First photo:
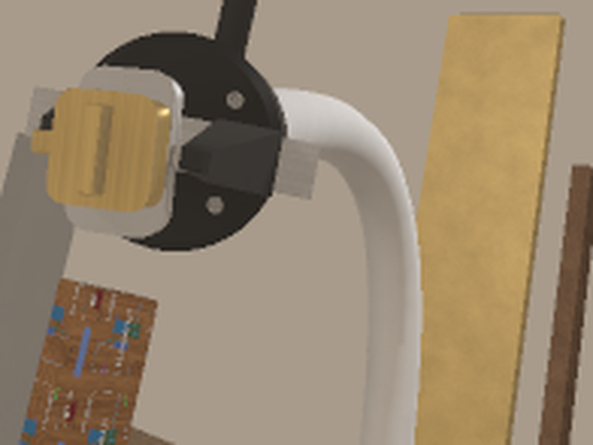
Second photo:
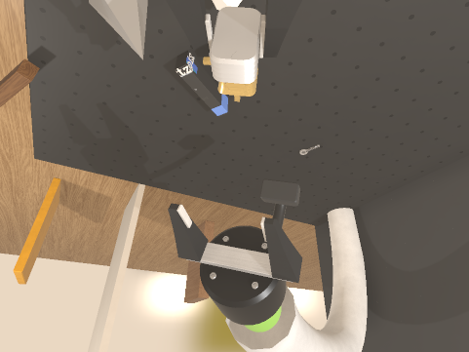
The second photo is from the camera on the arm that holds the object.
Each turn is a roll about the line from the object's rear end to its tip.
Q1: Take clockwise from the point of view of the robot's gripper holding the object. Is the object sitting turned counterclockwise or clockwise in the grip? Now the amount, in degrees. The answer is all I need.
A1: 6 degrees clockwise

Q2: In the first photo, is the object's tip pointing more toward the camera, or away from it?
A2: Toward

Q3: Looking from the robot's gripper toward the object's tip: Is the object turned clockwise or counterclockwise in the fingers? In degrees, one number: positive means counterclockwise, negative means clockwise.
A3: -6
